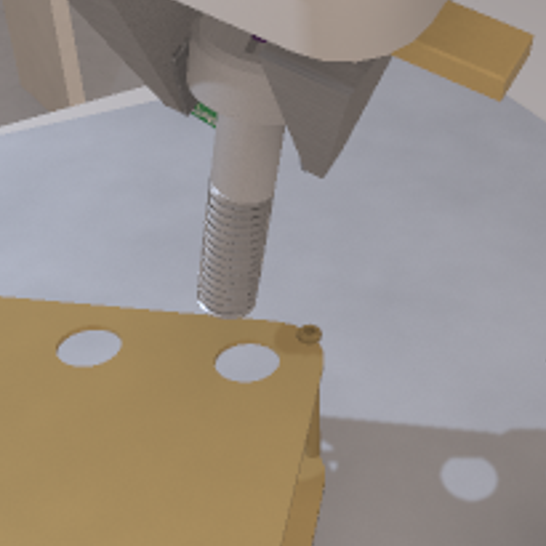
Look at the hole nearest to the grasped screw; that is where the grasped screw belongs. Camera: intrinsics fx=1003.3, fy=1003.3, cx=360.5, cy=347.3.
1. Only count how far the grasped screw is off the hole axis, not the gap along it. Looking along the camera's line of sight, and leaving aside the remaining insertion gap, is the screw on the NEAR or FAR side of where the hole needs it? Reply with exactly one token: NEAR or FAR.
FAR
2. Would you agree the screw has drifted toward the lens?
No
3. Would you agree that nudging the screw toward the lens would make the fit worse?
No
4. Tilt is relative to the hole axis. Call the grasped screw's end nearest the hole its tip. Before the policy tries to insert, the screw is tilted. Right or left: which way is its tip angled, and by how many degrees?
Left, 10 degrees
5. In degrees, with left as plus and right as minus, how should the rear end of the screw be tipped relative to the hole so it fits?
+10°
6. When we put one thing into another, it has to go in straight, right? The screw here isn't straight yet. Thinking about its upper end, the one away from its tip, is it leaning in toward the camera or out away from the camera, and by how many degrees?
In toward the camera, 6 degrees.
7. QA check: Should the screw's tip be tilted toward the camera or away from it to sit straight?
The tip should be tilted 6° toward the camera.
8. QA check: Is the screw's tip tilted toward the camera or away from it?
The tip is tilted 6° away from the camera.
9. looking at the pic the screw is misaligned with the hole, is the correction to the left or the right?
to the right
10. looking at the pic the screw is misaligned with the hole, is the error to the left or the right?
to the left
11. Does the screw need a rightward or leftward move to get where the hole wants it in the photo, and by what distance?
Rightward, 4.2 mm
